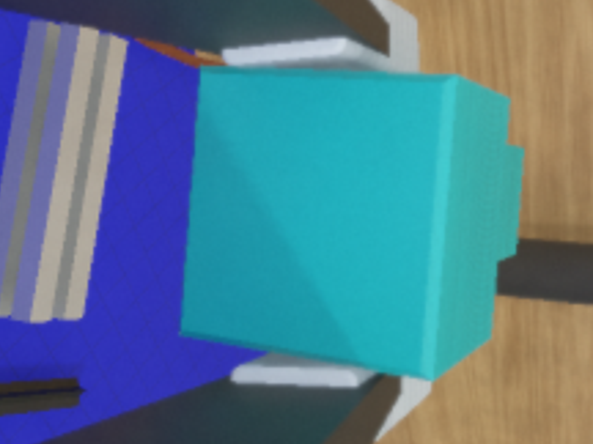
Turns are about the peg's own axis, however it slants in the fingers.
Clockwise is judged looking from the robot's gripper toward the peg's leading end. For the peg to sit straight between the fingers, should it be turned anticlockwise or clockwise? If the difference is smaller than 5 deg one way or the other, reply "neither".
anticlockwise

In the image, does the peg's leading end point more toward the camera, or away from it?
away

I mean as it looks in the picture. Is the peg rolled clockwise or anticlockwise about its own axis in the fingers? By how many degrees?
clockwise, 7 deg

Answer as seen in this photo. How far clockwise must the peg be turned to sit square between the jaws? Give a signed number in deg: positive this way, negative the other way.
-7
